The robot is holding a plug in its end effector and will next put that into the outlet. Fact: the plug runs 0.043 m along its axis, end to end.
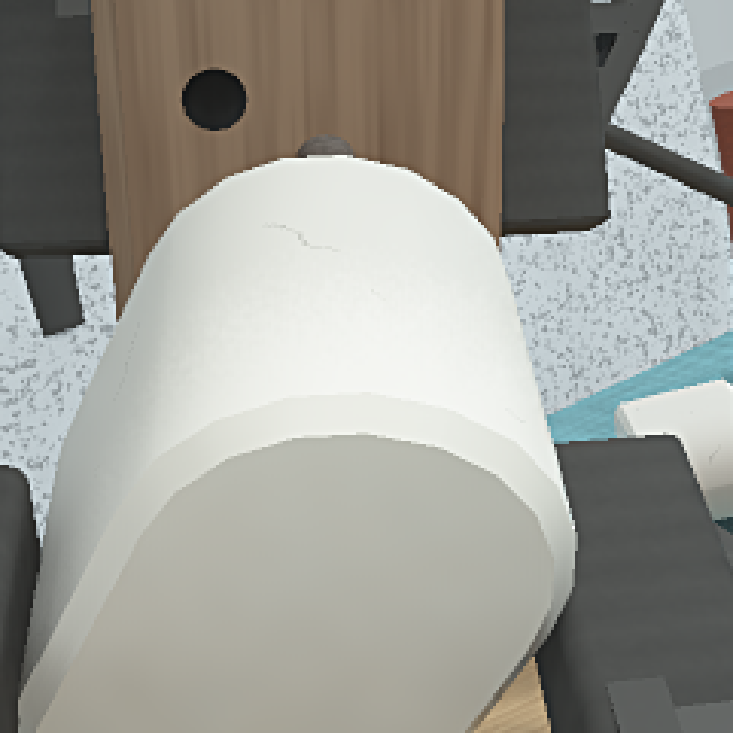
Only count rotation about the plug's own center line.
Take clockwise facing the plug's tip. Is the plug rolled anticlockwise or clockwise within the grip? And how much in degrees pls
Anticlockwise, 25°

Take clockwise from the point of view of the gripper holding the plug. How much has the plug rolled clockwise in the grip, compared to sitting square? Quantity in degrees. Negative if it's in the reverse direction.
+25
